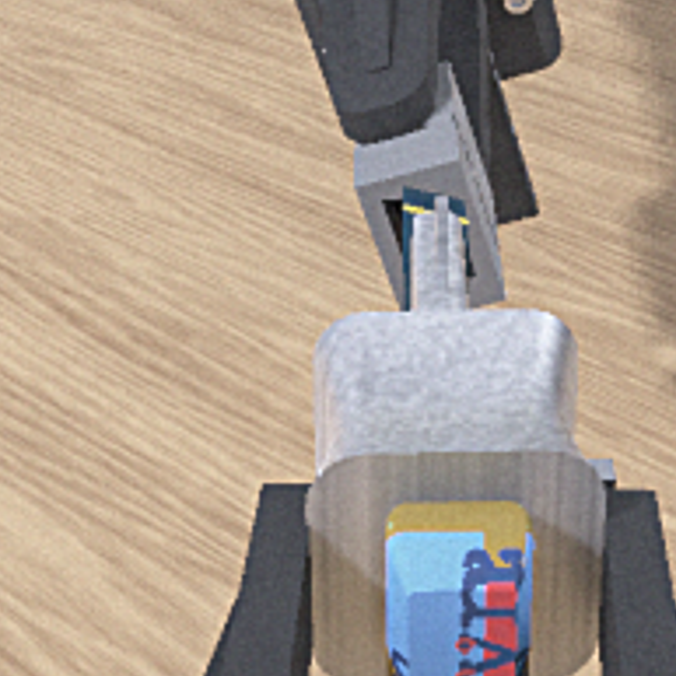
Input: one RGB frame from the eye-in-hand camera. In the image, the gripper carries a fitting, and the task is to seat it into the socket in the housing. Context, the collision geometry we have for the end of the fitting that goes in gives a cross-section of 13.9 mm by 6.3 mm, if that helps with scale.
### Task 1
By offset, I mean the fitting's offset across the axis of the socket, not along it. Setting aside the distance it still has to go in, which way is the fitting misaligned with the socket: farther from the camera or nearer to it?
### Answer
Nearer
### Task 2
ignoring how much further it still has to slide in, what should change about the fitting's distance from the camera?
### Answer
make it farther
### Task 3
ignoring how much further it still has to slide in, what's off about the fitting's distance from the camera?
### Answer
it's too close
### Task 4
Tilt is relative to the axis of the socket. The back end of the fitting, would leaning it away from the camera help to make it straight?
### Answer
Yes
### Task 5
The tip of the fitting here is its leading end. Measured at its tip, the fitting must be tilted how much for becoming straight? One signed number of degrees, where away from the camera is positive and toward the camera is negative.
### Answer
-5°
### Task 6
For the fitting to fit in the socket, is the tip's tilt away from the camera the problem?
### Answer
Yes
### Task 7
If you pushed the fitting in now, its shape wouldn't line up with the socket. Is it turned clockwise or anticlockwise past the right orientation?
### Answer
It's turned clockwise past it.
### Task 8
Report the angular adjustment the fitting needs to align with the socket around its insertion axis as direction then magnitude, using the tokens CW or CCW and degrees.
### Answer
CCW 17
